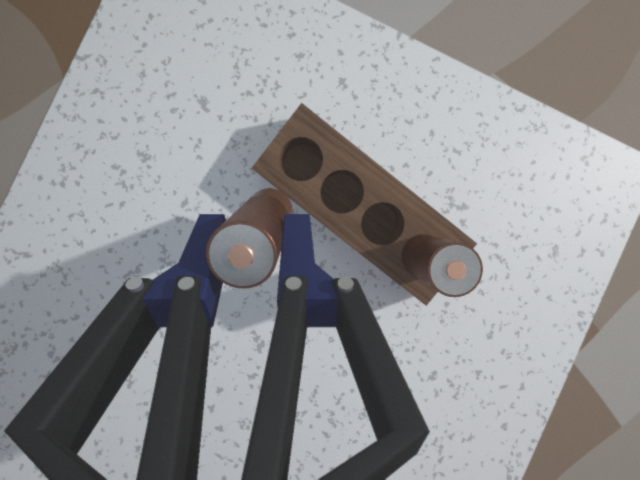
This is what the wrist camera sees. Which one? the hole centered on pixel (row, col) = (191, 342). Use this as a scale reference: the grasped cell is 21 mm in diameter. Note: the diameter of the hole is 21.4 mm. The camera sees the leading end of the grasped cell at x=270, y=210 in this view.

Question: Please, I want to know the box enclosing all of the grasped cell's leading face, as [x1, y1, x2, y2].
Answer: [247, 187, 292, 232]
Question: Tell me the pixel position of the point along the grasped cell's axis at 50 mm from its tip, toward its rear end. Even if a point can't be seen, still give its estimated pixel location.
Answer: x=252, y=238
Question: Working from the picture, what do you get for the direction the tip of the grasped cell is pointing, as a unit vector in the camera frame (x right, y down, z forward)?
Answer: [0.00, -0.26, 0.97]
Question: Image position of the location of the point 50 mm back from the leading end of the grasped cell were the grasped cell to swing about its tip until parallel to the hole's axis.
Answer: x=251, y=210
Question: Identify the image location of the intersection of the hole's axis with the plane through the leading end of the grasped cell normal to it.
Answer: x=343, y=190
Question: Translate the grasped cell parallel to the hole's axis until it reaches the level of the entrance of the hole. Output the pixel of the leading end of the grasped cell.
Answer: x=273, y=210
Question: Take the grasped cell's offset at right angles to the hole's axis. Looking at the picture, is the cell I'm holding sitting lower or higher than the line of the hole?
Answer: lower
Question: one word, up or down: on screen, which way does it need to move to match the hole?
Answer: up
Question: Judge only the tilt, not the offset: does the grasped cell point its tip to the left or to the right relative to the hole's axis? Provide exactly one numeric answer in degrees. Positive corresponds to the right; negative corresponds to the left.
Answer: 0
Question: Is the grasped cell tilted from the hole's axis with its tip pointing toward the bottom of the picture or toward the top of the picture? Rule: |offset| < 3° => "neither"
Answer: Up
